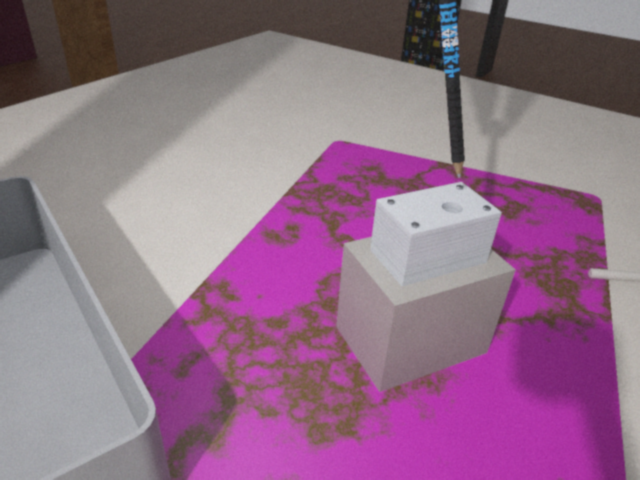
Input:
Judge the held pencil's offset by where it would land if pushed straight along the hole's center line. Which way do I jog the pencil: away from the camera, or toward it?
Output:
toward
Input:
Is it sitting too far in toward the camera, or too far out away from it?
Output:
Too far out away from it
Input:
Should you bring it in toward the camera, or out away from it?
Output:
In toward the camera
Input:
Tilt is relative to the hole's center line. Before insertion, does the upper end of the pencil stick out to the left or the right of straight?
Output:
left
